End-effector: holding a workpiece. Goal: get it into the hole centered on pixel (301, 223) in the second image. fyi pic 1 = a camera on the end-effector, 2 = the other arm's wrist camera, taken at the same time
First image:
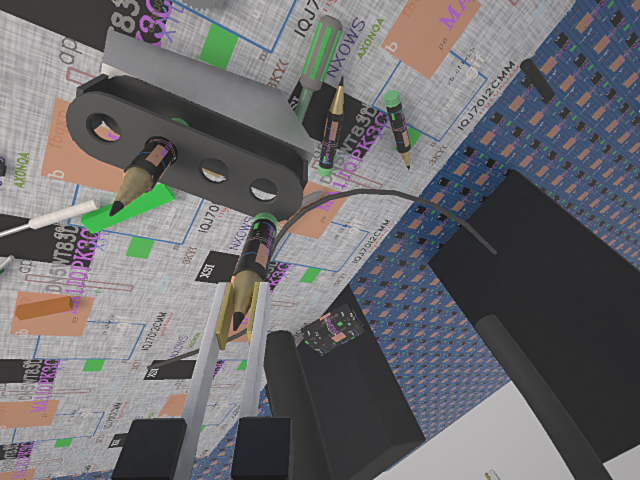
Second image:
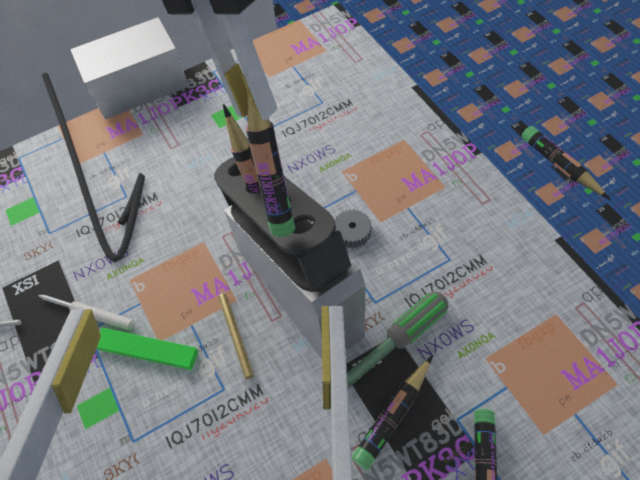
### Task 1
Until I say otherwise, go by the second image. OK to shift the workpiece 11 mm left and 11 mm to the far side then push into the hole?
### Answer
No. That move goes the wrong way. Tilt the workpiece's back end 8° left and 7° to the near side, pivoting on its leading end. Move the workpiece 11 mm right and 11 mm to the far side. Then guide it straight in.
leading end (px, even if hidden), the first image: (265, 223)
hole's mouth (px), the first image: (264, 191)
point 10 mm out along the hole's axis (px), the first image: (262, 200)
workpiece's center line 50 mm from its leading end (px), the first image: (252, 268)
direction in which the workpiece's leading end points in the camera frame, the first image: [-0.02, -0.43, 0.90]
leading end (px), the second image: (283, 231)
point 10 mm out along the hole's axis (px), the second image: (296, 211)
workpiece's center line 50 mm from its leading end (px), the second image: (264, 149)
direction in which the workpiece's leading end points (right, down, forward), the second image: [0.15, 0.82, 0.55]
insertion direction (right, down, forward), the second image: [0.25, 0.70, 0.67]
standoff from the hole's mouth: 9 mm
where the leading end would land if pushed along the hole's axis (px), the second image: (287, 242)
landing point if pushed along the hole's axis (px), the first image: (267, 215)
